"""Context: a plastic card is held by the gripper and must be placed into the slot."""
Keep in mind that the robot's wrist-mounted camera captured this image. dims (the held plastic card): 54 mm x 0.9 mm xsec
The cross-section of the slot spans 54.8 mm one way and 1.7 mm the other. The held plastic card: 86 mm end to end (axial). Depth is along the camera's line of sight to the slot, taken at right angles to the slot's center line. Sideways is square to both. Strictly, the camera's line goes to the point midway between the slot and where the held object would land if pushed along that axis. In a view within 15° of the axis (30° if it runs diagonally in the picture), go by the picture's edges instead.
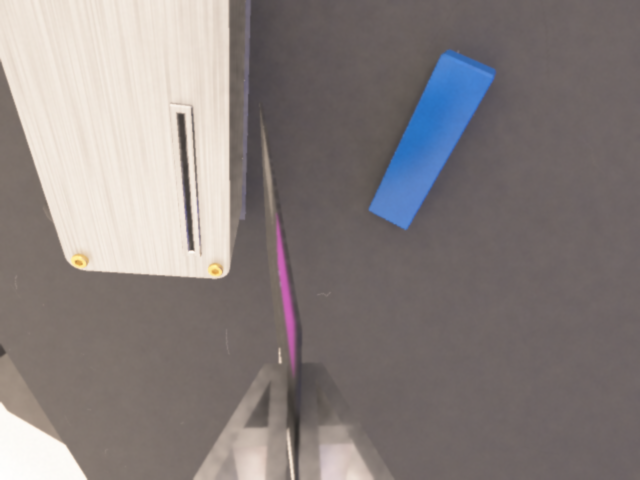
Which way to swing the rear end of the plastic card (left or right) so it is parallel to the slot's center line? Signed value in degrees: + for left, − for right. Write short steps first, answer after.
Tip at [264, 181]
50 mm back along its center line: [278, 285]
If it were straight, that would be at [251, 285]
The difference has a component of 25.0 px right
At about 4.17 px/mm, that's 25.0 / 4.17 = 6.0 mm
Its rear end leans asin(6.0 / 50) = 7° that way, so its tip points left
=> 7
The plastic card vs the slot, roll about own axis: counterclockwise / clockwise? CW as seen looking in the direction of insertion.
Counterclockwise
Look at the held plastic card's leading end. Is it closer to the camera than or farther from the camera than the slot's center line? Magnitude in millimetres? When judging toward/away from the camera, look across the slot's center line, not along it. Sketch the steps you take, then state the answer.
Tip at [264, 181], slot at [186, 191]
Gap along the axis ≈ 3.7 mm
Pushed straight in, it lands at [265, 176]
Its miss has a component of 36.6 px closer to the camera
Scale that way ≈ 2.48 px/mm
Offset = 36.6 / 2.48 = 14.8 mm
=> 14.8 mm closer
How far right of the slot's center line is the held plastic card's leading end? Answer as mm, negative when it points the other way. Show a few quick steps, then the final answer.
Tip at [264, 181], slot at [186, 191]
Gap along the axis ≈ 3.7 mm
Pushed straight in, it lands at [265, 176]
Its miss has a component of 71.8 px right
Scale that way ≈ 2.98 px/mm
Offset = 71.8 / 2.98 = 24.1 mm
=> 24.1
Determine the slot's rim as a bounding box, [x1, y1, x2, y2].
[178, 116, 193, 250]
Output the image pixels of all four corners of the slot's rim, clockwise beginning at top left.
[178, 116], [183, 116], [193, 250], [189, 250]
